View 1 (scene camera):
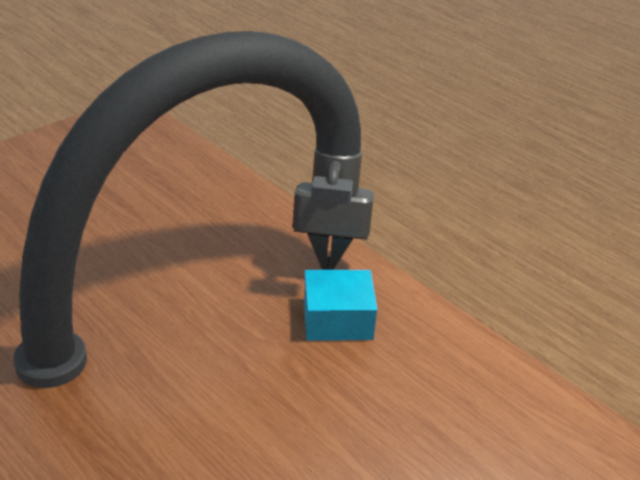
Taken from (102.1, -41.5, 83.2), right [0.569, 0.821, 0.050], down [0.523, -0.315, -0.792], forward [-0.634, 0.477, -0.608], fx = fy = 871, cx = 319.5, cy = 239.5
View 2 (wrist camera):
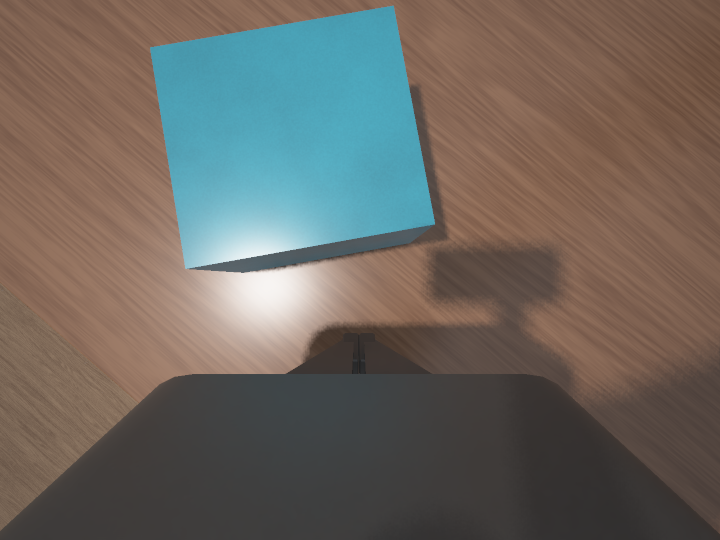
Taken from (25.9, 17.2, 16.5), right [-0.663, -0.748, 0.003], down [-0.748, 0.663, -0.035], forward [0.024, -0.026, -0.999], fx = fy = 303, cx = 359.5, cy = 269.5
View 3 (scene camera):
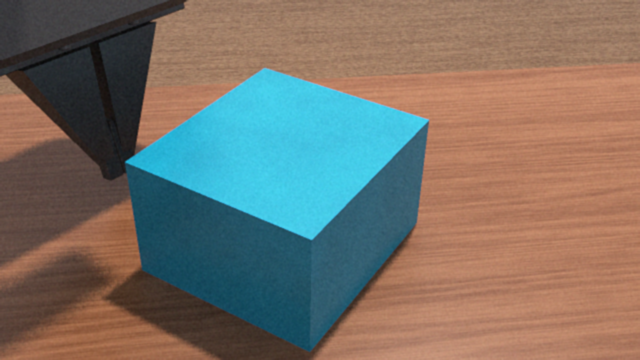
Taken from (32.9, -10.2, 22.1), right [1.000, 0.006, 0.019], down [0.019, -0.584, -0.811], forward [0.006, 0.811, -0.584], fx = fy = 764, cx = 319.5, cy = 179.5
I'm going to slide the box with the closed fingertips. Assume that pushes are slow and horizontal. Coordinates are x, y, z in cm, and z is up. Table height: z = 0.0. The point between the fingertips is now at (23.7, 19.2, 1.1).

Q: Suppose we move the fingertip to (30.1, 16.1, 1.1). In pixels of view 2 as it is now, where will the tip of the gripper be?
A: (322, 205)

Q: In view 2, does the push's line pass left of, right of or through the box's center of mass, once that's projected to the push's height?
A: Through it

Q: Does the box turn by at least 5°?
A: No.
